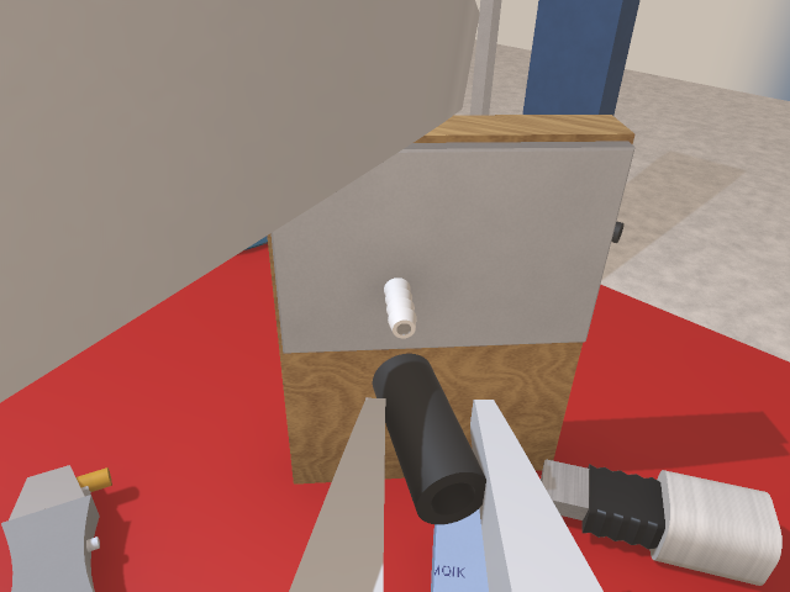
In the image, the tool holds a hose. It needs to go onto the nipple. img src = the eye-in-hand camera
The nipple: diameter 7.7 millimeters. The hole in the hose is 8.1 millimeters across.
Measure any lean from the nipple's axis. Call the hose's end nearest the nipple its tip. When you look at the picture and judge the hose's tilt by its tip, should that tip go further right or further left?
The tip should go further right.

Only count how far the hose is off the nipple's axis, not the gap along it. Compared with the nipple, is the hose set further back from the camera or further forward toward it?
Further forward

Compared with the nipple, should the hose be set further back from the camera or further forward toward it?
Further back

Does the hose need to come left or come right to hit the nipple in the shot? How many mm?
Right, 2.2 mm

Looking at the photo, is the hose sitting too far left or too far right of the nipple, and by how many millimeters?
Too far left, 2.2 mm
